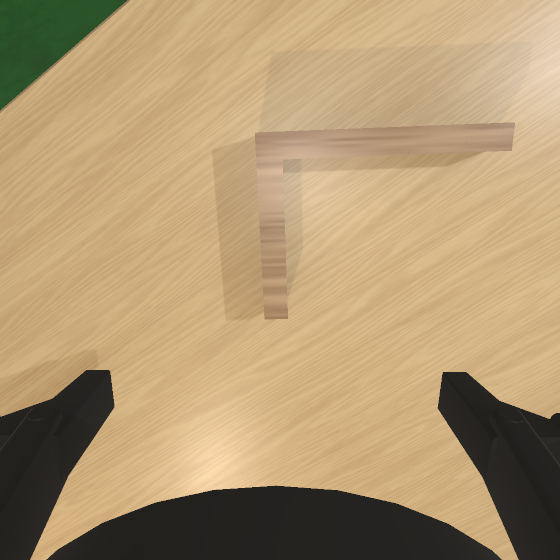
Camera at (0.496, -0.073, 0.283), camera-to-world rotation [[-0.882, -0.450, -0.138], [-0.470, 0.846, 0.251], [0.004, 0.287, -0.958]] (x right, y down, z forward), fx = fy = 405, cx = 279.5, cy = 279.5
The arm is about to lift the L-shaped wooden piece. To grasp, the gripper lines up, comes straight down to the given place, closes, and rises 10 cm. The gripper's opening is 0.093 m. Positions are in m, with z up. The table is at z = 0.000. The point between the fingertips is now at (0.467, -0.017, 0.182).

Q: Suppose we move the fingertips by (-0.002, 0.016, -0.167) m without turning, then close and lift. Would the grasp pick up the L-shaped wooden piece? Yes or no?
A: Yes

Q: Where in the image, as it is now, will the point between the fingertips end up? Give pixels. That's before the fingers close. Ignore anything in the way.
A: (269, 277)

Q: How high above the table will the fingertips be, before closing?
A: 0.015 m

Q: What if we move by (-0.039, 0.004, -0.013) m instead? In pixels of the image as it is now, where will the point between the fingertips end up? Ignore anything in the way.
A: (376, 426)

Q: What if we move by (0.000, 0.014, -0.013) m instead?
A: (256, 401)

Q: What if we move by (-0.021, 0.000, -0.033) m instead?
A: (327, 364)

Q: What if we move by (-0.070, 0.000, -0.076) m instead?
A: (402, 363)

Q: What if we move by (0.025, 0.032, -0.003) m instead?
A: (154, 432)
